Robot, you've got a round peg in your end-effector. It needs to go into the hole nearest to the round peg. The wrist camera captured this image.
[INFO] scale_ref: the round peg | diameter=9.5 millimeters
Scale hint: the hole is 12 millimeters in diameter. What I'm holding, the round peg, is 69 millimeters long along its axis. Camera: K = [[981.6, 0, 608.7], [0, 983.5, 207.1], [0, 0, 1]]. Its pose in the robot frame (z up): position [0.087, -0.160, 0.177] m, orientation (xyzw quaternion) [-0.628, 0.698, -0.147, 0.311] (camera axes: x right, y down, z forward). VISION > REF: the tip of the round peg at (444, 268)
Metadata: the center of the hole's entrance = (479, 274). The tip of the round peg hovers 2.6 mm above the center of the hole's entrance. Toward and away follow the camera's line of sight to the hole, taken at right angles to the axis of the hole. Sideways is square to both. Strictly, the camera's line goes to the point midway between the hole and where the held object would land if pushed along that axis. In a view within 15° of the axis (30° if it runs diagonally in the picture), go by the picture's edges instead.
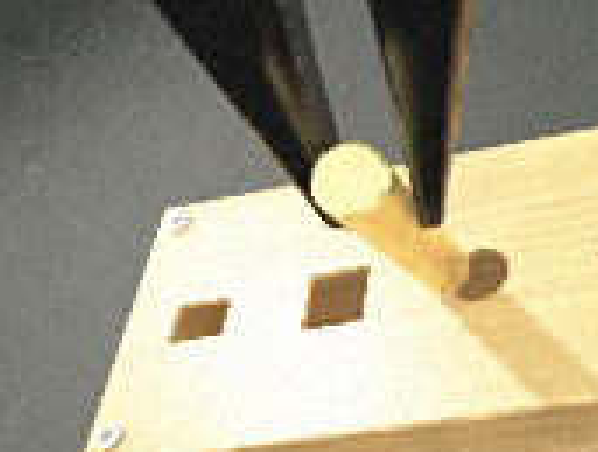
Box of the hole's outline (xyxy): [449, 247, 509, 301]
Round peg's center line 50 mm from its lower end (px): (384, 212)
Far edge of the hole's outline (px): (465, 254)
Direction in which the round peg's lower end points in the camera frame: [0.00, 0.22, 0.98]
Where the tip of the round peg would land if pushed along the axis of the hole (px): (449, 276)
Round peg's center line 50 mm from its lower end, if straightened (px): (317, 84)

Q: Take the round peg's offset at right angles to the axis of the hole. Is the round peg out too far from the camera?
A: Yes

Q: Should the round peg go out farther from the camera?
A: No

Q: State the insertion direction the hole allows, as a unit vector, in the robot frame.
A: [0.00, 0.00, -1.00]

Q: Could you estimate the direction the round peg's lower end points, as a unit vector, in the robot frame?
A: [0.43, 0.22, -0.87]

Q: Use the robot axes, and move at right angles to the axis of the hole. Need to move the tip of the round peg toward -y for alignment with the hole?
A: Yes

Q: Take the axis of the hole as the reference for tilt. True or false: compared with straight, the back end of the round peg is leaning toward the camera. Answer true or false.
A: true
